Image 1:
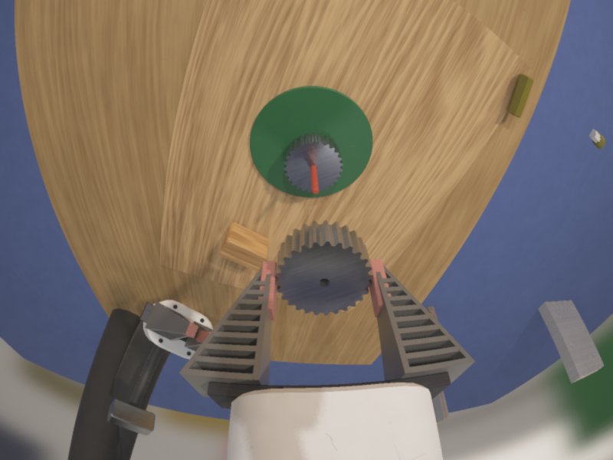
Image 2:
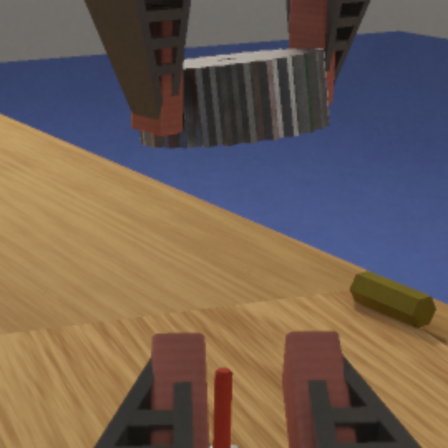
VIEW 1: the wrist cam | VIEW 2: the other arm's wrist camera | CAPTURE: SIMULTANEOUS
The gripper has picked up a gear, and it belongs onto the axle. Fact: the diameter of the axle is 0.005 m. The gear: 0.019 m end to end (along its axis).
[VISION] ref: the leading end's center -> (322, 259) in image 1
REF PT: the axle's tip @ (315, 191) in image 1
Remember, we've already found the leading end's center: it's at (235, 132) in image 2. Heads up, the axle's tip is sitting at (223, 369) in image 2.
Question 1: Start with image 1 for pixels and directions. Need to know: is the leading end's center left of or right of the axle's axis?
right
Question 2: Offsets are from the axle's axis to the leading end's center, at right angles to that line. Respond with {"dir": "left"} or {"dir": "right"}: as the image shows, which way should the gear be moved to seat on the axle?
{"dir": "left"}
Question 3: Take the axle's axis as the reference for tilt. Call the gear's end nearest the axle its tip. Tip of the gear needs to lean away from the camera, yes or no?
No
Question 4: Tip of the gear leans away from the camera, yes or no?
Yes
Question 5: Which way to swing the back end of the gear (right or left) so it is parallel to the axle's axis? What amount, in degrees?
1 degree right
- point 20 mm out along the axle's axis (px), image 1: (316, 208)
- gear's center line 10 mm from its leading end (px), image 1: (323, 270)
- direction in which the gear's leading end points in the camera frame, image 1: [0.01, -0.52, 0.85]
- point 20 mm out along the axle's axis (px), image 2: (225, 302)
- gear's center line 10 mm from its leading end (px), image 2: (231, 94)
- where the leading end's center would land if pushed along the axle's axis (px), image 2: (227, 368)
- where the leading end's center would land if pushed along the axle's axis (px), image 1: (317, 192)
